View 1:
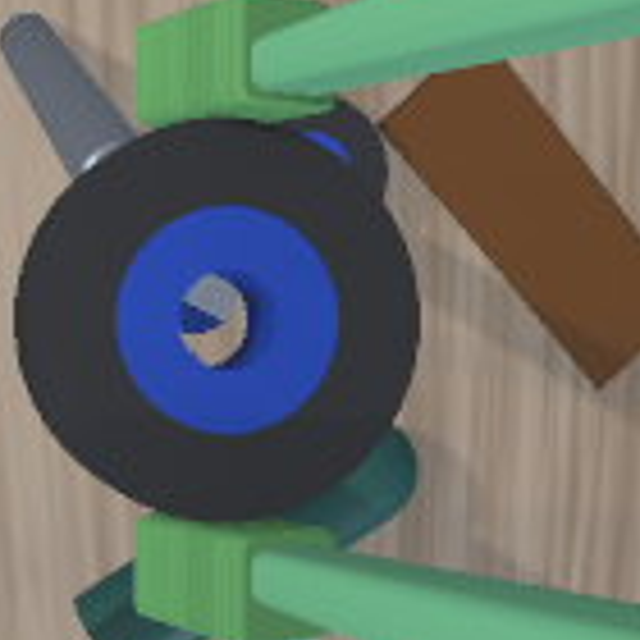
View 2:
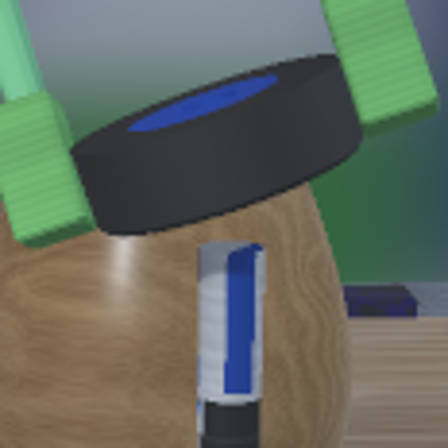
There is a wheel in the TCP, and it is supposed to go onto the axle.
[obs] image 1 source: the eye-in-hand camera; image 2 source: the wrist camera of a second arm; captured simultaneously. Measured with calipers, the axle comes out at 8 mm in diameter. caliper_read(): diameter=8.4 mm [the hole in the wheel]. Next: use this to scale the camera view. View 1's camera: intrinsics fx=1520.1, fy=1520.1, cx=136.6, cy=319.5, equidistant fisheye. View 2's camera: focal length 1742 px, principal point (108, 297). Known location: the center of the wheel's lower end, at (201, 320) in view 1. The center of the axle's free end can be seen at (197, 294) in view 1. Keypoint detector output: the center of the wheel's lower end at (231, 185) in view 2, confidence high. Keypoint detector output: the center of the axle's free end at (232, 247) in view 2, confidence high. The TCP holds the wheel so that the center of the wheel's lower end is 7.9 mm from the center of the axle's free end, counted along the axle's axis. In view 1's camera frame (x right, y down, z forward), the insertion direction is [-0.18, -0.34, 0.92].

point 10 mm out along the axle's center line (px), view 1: (221, 330)
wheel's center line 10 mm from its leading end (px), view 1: (227, 320)
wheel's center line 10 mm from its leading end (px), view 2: (204, 108)
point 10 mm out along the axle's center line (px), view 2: (233, 166)
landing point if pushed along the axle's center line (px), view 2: (229, 249)
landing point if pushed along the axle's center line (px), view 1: (183, 291)
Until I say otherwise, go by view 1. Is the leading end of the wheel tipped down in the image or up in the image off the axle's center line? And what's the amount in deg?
20° down
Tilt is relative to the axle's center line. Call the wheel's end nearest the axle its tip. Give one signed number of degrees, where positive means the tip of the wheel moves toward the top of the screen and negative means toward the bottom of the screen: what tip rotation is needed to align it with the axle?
20
